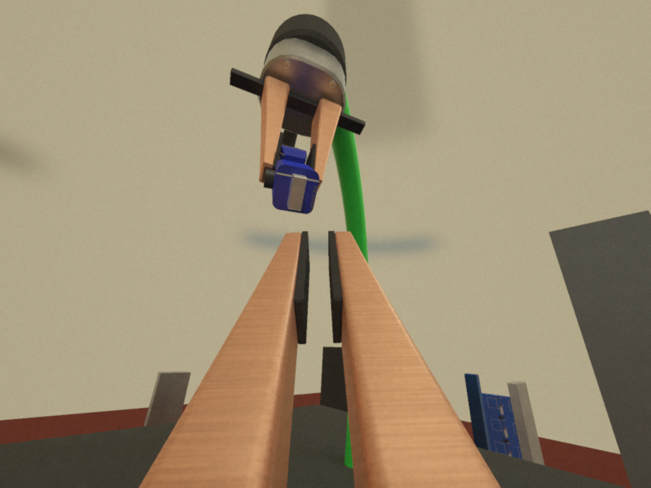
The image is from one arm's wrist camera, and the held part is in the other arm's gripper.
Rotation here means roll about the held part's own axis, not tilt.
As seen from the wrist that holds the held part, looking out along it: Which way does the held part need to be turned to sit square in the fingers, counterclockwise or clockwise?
Counterclockwise

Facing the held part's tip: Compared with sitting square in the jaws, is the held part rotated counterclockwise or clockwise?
Counterclockwise

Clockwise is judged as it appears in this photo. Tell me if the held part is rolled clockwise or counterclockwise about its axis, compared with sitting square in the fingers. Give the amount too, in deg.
Counterclockwise, 6°

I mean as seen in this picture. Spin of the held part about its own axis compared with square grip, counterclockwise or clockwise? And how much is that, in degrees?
Counterclockwise, 6°
